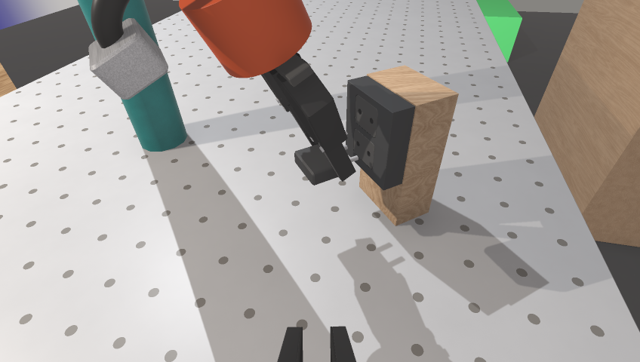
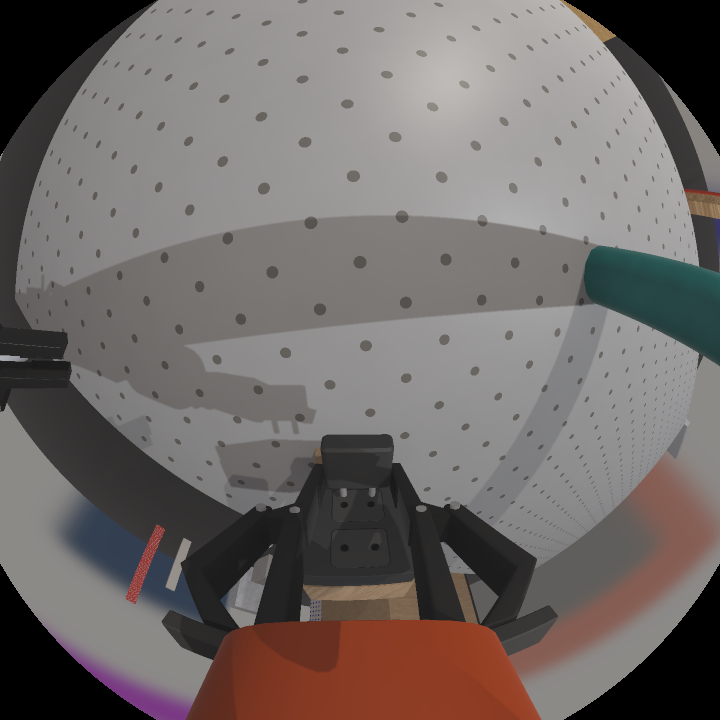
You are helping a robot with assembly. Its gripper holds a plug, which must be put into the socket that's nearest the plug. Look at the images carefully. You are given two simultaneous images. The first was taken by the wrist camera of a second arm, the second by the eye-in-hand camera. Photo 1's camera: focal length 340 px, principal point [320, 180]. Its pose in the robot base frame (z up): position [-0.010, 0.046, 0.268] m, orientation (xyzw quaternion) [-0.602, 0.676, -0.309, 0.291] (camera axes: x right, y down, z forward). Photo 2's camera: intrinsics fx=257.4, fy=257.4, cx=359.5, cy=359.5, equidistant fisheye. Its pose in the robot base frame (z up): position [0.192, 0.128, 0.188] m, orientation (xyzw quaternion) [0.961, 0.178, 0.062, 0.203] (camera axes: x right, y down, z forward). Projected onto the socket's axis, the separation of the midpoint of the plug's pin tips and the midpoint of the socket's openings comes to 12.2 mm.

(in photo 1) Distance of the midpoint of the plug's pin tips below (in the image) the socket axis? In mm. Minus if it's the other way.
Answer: 0
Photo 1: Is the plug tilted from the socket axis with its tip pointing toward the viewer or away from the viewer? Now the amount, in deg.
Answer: Away, 1°
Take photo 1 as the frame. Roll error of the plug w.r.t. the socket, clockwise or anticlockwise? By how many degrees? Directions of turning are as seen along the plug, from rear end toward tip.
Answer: Clockwise, 2°
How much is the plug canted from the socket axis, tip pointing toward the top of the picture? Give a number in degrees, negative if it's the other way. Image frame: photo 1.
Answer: 1
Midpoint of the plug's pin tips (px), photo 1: [352, 152]
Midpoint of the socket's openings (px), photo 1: [363, 148]
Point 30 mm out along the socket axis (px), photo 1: [335, 157]
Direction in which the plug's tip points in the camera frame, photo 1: [0.88, -0.31, 0.35]
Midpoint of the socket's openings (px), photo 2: [357, 504]
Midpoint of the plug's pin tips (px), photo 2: [357, 495]
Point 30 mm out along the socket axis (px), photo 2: [358, 479]
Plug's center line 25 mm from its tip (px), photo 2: [357, 472]
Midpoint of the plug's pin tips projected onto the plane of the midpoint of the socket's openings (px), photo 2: [357, 504]
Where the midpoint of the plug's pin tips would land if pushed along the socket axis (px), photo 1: [363, 148]
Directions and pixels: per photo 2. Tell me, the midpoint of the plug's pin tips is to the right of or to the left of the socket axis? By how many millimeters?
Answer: 0 mm
